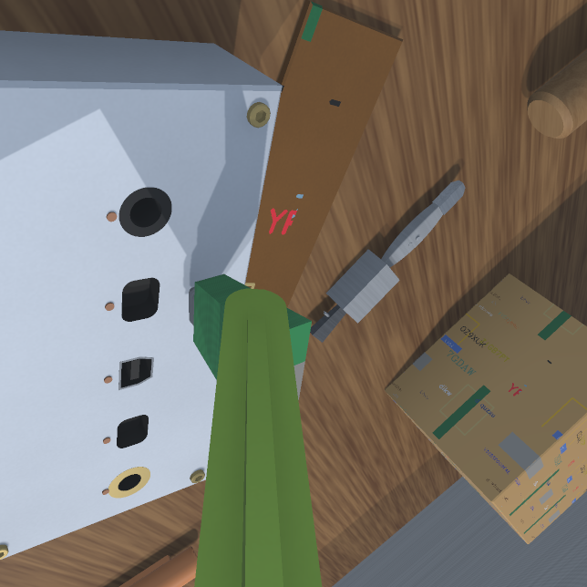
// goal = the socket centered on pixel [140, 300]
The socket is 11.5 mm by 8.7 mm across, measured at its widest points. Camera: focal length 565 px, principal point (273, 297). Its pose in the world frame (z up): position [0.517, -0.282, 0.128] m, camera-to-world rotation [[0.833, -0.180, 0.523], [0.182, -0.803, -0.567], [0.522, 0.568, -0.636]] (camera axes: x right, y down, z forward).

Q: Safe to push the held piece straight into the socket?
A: Not yet. Swing the held piece's back end 5° left, pivoting on its tip. Turn it 3° clockwise, as seen from its back end. Move the held piece 11 mm left and 6 mm toward the camera. Then slide it straight in.
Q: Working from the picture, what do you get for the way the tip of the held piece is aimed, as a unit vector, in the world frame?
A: [-0.05, -0.07, -1.00]
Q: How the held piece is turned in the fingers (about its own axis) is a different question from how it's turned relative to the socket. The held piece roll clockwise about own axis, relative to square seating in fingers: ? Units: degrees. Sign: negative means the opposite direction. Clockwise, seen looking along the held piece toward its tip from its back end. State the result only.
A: 0
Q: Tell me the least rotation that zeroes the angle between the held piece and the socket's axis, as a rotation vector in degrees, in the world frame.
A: [4, -3, 0]
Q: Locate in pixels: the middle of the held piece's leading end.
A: (196, 296)
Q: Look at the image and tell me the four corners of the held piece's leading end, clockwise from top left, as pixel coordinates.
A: (188, 288), (204, 283), (203, 303), (188, 308)
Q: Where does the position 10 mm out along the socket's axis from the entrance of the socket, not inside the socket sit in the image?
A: (158, 326)
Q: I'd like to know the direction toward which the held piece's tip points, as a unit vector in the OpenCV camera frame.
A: [-0.58, -0.50, 0.65]
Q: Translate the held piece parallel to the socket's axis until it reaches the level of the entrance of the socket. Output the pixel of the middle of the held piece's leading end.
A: (190, 289)
